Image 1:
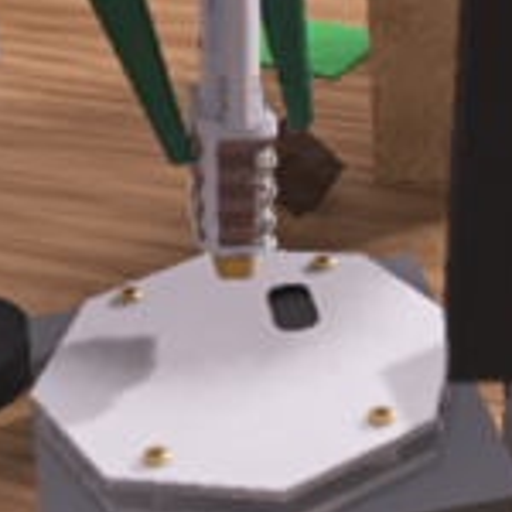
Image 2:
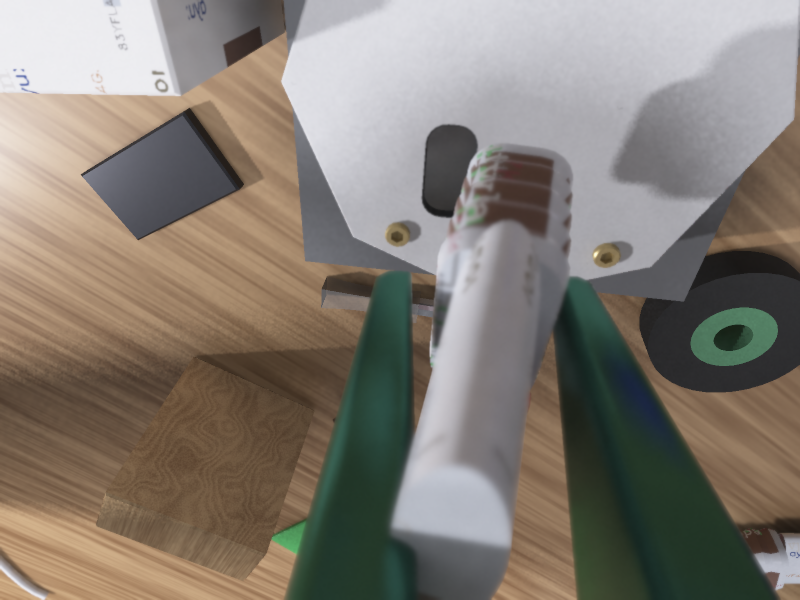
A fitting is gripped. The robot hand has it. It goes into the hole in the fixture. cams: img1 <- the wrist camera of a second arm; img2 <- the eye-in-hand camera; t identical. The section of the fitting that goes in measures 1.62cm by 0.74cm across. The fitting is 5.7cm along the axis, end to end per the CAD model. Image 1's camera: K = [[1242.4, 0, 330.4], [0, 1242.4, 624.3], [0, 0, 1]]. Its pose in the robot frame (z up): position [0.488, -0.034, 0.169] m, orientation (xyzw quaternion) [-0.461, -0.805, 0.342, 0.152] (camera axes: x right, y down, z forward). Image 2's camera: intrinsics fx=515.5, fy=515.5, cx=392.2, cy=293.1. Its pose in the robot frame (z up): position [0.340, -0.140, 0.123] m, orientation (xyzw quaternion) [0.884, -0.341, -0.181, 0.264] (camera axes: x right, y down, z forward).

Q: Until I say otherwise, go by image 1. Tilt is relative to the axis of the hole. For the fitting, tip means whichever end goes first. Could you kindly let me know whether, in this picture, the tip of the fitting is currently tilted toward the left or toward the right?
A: The tip is tilted toward the left.
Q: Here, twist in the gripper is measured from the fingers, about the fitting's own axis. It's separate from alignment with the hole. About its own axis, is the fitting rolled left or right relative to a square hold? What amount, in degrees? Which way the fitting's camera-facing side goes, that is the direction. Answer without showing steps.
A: Right, 1°
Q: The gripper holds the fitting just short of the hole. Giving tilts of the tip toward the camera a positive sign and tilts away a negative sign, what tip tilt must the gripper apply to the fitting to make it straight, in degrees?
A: -6°
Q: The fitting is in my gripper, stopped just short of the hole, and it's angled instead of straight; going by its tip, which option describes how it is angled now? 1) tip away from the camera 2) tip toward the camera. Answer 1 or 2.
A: 2
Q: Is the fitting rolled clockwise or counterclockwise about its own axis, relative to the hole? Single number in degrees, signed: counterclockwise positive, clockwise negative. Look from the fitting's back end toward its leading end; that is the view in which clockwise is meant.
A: 0
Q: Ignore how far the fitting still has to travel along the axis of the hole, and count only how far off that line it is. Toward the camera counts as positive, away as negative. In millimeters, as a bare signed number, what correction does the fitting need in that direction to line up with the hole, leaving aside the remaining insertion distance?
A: -2.9
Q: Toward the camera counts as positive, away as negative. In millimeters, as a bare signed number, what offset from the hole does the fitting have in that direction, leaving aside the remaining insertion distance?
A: 2.9
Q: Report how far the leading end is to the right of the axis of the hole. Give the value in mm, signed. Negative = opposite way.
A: -10.8
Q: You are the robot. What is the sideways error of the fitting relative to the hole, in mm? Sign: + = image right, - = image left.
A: -10.8 mm
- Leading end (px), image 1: x=231, y=263
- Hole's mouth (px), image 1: x=292, y=306
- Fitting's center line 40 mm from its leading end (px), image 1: x=228, y=40
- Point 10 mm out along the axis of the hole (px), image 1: x=287, y=262
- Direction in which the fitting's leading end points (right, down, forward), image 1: [-0.04, 0.77, 0.63]
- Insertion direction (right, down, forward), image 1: [0.07, 0.69, 0.72]
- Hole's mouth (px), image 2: x=448, y=173
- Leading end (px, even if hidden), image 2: x=514, y=200
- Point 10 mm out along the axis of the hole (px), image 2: x=445, y=197
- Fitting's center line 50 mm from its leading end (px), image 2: x=459, y=486
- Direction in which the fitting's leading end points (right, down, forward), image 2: [0.27, -0.64, 0.72]
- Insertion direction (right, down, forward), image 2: [0.14, -0.59, 0.80]
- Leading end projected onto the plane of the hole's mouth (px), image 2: x=511, y=169
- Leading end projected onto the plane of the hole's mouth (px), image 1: x=240, y=320
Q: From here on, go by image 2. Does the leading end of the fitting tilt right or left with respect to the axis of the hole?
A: Right
